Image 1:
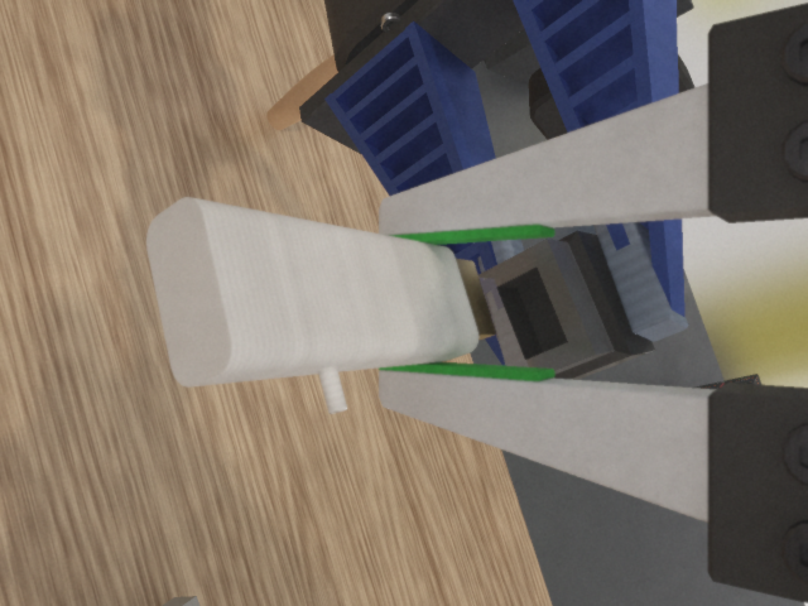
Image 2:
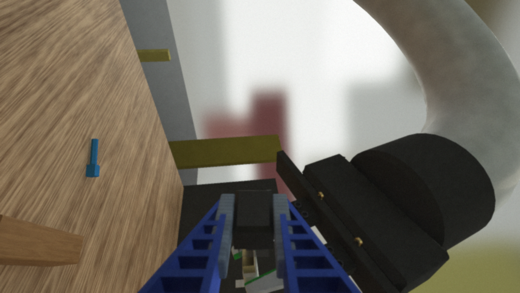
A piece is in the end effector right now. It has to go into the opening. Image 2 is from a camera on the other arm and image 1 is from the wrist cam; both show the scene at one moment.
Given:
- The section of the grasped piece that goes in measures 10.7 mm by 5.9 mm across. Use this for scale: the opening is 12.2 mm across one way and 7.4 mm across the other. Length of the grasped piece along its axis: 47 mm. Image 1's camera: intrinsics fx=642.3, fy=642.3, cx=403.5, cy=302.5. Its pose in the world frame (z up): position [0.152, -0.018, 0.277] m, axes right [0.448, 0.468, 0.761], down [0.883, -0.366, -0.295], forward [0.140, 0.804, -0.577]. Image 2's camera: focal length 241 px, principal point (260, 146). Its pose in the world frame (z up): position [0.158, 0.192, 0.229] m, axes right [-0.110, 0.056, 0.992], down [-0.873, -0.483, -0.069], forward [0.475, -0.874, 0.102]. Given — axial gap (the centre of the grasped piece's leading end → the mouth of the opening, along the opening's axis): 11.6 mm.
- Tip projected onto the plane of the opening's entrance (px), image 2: (247, 244)
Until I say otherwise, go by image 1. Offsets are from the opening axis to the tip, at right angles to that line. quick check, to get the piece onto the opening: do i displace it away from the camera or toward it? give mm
toward the camera, 4.0 mm
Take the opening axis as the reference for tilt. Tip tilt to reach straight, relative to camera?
2.9° toward the camera.
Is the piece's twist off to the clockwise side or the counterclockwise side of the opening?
clockwise
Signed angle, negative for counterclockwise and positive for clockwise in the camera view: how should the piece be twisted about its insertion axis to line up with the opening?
-3.7°
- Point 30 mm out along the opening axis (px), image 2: (254, 266)
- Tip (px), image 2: (248, 255)
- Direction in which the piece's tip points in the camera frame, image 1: [0.55, 0.02, 0.83]
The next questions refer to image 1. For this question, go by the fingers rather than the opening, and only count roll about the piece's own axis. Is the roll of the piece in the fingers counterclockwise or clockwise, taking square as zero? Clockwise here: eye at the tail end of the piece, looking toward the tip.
Counterclockwise
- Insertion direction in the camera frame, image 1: [0.60, -0.01, 0.80]
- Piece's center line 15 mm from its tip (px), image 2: (250, 269)
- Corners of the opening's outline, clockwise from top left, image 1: (496, 287), (536, 266), (568, 342), (525, 360)
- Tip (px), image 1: (468, 304)
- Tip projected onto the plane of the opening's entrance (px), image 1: (506, 304)
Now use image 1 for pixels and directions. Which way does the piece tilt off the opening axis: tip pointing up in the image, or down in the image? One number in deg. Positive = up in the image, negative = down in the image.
-1.7
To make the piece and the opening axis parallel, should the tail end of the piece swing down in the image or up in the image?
Down
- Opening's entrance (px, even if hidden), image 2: (254, 238)
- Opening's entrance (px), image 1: (530, 313)
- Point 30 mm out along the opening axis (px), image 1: (415, 319)
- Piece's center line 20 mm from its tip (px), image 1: (385, 300)
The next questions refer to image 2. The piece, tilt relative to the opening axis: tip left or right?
Left
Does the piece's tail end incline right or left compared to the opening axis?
Right
